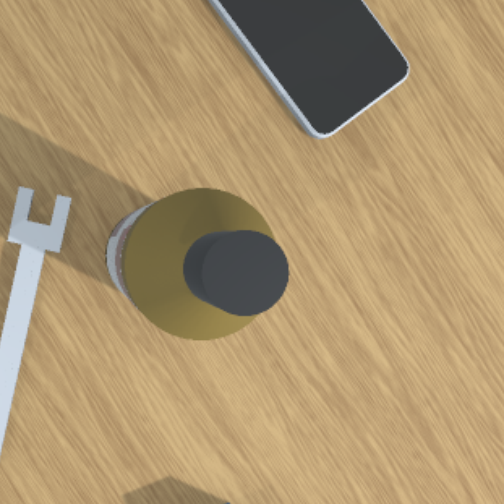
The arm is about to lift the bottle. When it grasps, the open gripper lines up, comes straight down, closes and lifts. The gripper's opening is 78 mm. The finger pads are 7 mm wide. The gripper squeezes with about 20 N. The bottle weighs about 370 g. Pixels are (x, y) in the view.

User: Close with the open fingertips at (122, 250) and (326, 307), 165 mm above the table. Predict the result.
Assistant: It's held firmly, and lifts cleanly.
